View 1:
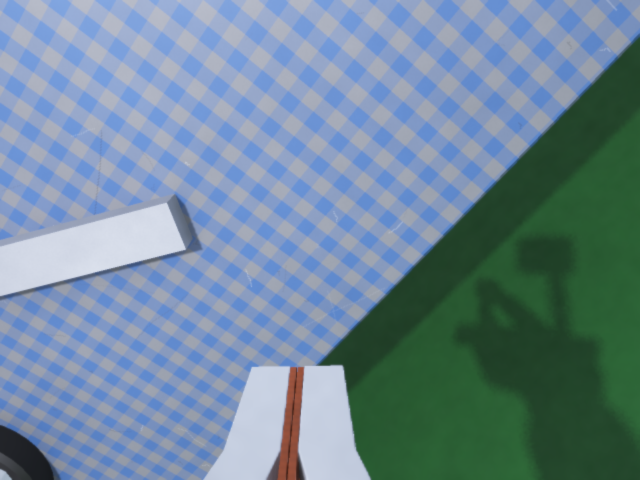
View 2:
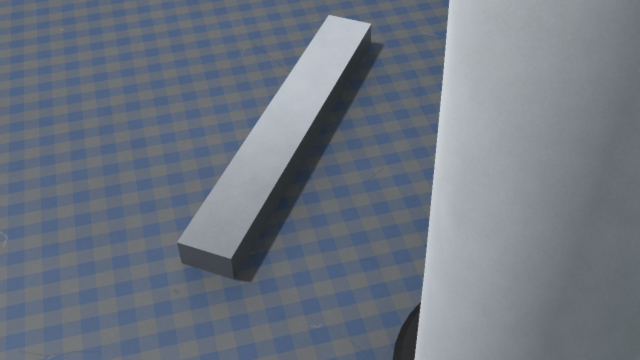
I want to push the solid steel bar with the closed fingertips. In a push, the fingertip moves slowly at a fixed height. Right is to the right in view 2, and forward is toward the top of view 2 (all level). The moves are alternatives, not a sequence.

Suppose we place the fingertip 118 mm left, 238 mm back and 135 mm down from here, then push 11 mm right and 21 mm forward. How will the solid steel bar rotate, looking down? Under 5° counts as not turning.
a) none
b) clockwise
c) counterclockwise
a

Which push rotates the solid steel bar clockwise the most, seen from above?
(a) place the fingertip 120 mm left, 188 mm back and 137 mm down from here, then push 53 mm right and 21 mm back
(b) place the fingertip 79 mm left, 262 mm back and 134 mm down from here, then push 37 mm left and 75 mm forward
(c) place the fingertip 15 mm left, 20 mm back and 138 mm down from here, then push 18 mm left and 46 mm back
(b)

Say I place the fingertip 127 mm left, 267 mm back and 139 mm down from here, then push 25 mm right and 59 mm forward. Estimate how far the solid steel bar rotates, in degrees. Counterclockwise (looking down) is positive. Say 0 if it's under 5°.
0

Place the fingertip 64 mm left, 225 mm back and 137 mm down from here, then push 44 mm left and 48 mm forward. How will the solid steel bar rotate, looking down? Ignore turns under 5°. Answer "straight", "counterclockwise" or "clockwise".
clockwise

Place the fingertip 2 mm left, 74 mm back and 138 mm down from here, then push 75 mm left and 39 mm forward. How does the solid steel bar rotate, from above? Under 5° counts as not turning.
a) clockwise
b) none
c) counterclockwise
c

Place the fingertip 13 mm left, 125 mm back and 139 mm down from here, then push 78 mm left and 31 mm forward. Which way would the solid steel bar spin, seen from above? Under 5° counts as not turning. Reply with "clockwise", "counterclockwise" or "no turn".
counterclockwise

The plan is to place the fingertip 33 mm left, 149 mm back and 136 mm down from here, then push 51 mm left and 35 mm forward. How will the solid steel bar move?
It slides, and turns counterclockwise by about 25° (seen from above).

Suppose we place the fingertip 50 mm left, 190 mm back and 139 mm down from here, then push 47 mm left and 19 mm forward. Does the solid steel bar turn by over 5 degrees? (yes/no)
yes

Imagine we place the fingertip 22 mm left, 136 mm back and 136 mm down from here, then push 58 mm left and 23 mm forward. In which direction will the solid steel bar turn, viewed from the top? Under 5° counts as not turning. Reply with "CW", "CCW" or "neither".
CCW

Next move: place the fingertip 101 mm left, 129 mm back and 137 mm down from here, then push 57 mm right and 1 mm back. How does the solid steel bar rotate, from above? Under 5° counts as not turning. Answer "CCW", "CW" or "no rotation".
CW
